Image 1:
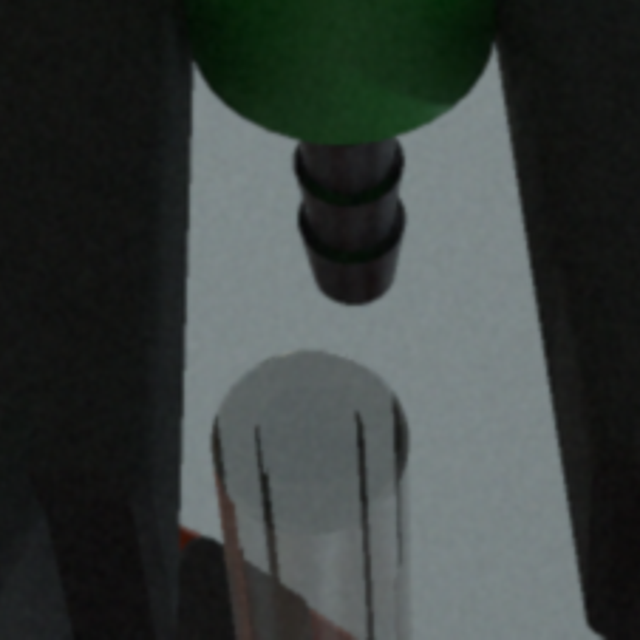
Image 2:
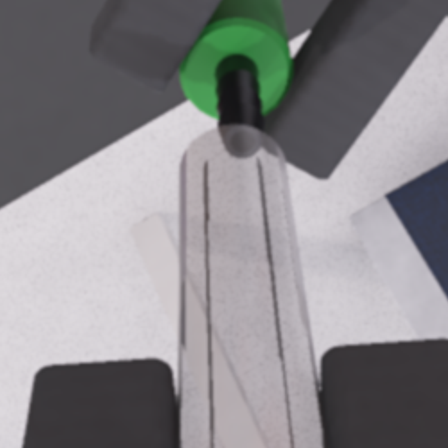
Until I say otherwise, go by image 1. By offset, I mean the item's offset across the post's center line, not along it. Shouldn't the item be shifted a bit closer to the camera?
No
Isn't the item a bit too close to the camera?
Yes
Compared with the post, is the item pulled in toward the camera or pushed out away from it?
Pulled in
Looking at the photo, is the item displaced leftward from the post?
Yes
